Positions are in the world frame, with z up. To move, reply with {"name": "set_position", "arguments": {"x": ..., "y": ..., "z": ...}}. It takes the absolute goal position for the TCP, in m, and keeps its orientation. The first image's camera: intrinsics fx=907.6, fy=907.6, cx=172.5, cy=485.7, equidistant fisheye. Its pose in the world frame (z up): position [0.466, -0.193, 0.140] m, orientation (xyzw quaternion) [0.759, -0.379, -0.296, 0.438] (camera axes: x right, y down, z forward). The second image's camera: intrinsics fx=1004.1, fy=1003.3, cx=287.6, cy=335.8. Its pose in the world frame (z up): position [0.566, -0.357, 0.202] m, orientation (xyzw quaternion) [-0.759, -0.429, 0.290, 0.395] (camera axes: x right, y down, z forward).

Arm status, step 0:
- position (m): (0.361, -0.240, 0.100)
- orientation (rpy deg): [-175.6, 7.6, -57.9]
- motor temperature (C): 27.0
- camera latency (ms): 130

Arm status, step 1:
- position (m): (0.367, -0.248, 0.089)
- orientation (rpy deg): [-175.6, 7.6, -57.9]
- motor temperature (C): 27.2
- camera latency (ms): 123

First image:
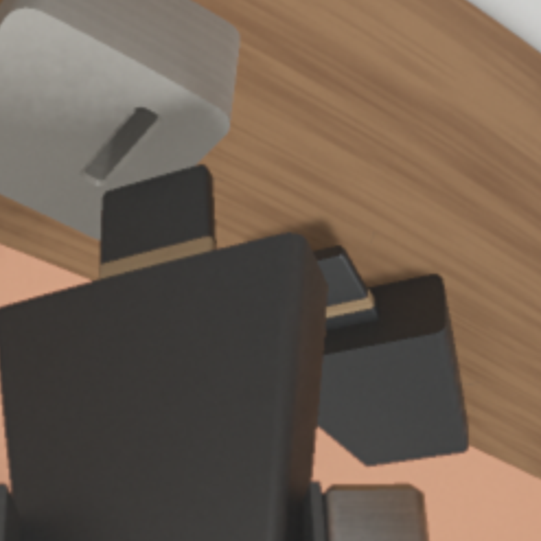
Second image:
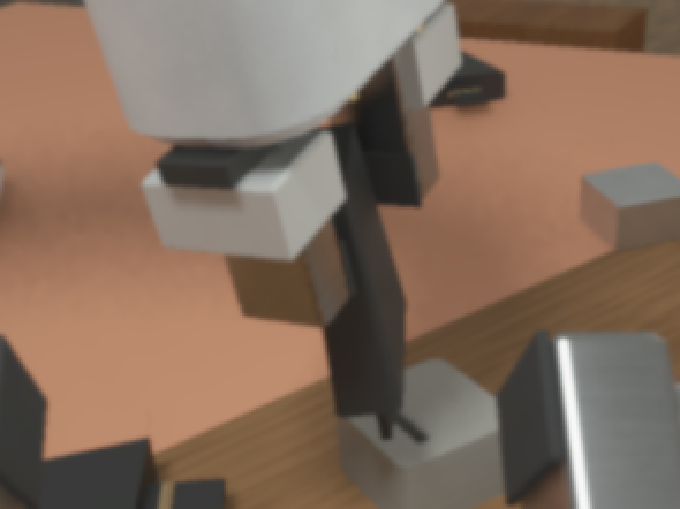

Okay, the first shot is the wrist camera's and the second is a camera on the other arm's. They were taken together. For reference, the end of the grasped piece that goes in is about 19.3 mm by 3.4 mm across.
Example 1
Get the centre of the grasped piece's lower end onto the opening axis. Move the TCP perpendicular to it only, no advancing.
{"name": "set_position", "arguments": {"x": 0.365, "y": -0.241, "z": 0.089}}
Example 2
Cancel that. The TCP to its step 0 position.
{"name": "set_position", "arguments": {"x": 0.361, "y": -0.240, "z": 0.100}}
